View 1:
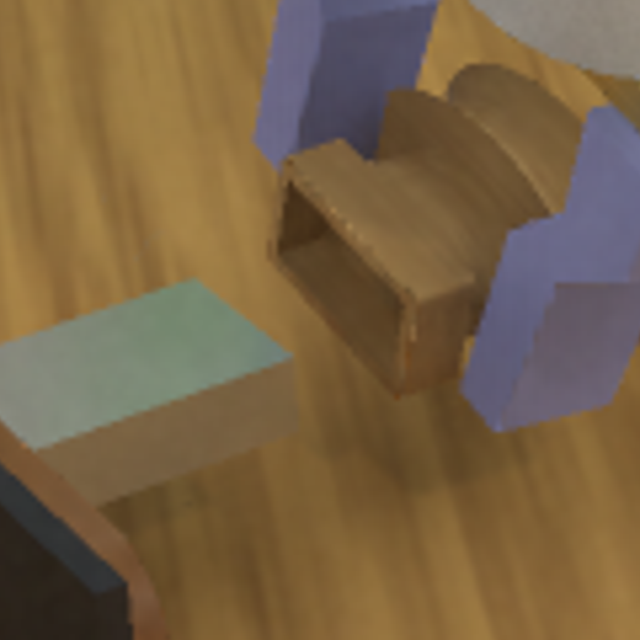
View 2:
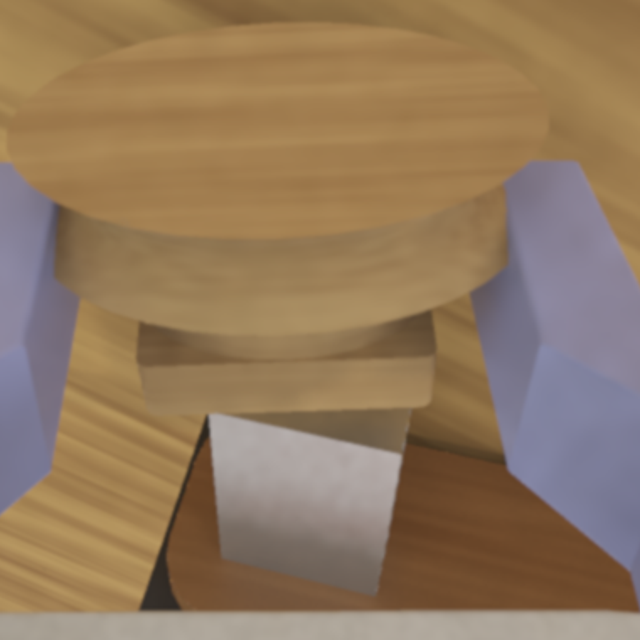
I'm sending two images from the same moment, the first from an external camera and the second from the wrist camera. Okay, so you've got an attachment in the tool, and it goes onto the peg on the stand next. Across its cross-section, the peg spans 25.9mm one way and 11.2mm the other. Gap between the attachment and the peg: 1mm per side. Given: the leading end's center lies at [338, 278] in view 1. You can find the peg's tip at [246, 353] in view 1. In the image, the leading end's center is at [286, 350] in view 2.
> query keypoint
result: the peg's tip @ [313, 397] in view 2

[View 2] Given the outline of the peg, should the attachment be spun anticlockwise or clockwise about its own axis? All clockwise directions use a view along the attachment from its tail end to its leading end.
clockwise
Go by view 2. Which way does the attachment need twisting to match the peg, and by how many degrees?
Clockwise, 15.2°
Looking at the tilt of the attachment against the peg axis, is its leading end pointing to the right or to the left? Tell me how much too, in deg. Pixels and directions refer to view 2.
2.5° right
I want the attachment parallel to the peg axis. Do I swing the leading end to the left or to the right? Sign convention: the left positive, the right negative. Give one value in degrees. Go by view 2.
2.5
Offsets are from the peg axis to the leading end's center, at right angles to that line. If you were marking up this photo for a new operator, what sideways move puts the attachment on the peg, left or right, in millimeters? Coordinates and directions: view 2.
Right, 4 mm
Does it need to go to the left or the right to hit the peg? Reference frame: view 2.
right
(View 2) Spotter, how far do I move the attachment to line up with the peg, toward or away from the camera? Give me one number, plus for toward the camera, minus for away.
-4 mm
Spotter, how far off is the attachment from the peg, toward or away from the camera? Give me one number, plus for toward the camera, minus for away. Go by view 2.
+4 mm
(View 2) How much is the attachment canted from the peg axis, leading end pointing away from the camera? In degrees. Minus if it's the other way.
-2.6
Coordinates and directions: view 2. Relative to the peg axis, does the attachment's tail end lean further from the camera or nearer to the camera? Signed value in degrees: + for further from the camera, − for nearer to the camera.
2.6
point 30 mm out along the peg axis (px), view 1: [437, 286]
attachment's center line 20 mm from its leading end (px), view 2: [280, 234]
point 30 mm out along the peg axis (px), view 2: [320, 251]
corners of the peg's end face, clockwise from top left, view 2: [231, 345], [415, 383], [401, 454], [208, 411]
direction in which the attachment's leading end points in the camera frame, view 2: [0.06, 0.67, 0.74]
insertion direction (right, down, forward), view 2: [0.02, 0.64, 0.77]
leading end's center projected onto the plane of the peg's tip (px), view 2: [285, 422]
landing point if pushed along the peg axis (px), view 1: [233, 315]
